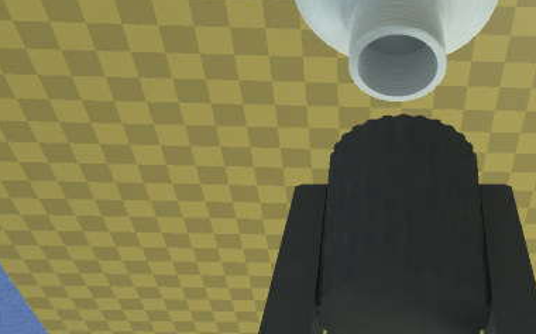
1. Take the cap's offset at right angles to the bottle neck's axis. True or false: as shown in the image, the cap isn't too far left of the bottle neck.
True
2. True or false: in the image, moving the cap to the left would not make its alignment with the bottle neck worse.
True
